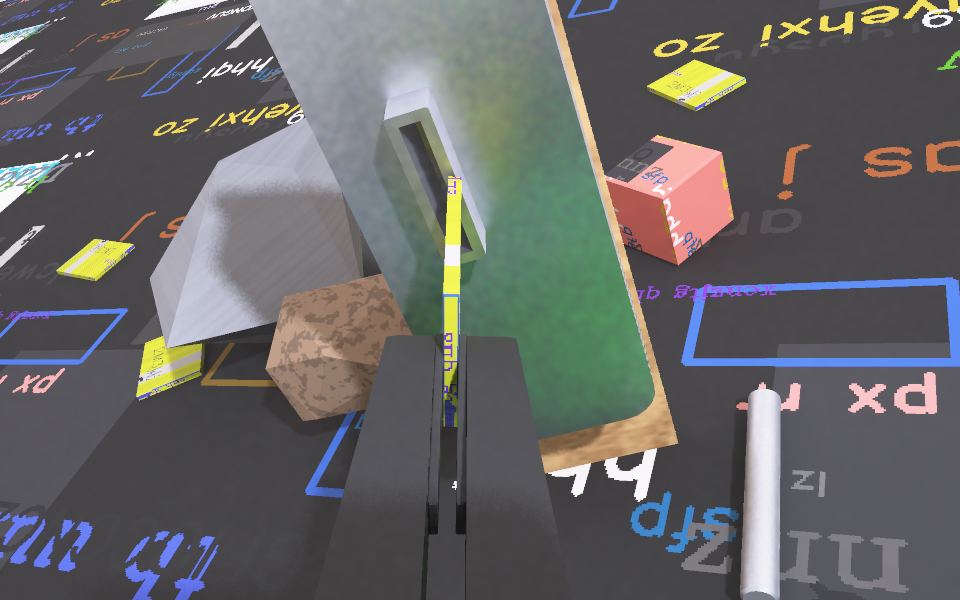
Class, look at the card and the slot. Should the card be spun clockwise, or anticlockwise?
anticlockwise

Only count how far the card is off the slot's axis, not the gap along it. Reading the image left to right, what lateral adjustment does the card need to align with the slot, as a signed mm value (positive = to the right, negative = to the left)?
-3.1 mm

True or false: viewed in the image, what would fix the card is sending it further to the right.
False

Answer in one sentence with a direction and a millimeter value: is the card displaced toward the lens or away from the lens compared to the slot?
It is displaced 8.3 mm away from the lens.

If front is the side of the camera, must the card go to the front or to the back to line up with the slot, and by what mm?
To the front, 8.3 mm.
